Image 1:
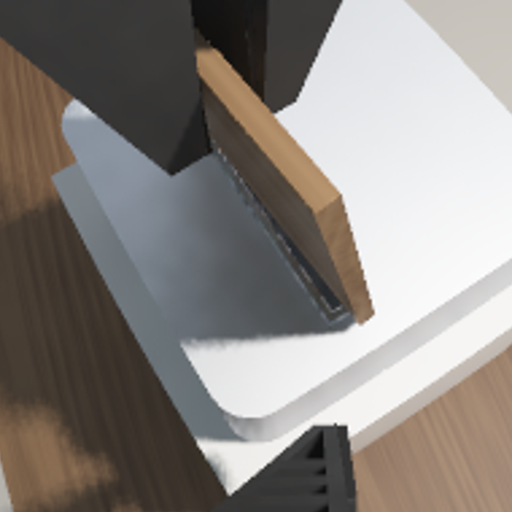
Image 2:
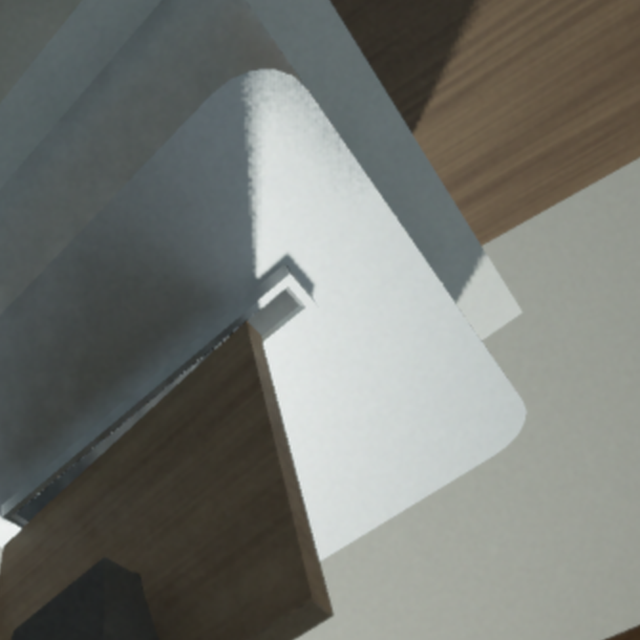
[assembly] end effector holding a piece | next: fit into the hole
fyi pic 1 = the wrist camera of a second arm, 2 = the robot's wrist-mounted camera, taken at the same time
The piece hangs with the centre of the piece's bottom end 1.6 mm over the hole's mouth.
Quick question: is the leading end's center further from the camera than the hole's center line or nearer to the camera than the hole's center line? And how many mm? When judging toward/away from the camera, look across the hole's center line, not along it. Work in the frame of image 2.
3.3 mm further
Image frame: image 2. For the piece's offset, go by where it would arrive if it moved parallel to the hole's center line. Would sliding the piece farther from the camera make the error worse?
Yes
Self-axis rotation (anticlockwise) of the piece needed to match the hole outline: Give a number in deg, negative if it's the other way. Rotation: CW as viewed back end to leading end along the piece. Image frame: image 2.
-3
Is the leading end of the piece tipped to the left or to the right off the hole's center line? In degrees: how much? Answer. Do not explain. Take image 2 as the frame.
6° right
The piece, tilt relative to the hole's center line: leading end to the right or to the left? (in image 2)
right
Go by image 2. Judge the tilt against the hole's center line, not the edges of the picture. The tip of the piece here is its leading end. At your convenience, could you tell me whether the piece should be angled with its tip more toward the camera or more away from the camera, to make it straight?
Toward
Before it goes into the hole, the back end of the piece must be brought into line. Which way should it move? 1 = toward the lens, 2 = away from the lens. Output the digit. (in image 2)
2
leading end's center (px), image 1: (275, 206)
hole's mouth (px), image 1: (259, 187)
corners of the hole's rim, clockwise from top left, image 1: (183, 93), (199, 85), (350, 298), (332, 309)
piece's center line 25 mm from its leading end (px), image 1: (246, 152)
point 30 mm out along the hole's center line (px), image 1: (251, 100)
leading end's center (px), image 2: (117, 451)
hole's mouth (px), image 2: (143, 423)
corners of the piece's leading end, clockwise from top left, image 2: (3, 544), (246, 320), (261, 335), (17, 554)
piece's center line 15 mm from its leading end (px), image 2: (117, 504)
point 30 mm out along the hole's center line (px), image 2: (174, 556)
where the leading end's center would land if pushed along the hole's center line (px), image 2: (116, 445)
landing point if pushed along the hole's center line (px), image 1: (276, 209)
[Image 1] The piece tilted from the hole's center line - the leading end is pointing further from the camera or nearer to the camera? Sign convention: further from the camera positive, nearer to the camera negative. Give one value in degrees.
5
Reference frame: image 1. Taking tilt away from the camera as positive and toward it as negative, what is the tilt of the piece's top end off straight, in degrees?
-5°
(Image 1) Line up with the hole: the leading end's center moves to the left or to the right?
left
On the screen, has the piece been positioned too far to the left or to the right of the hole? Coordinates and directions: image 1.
It has been positioned too far to the right.
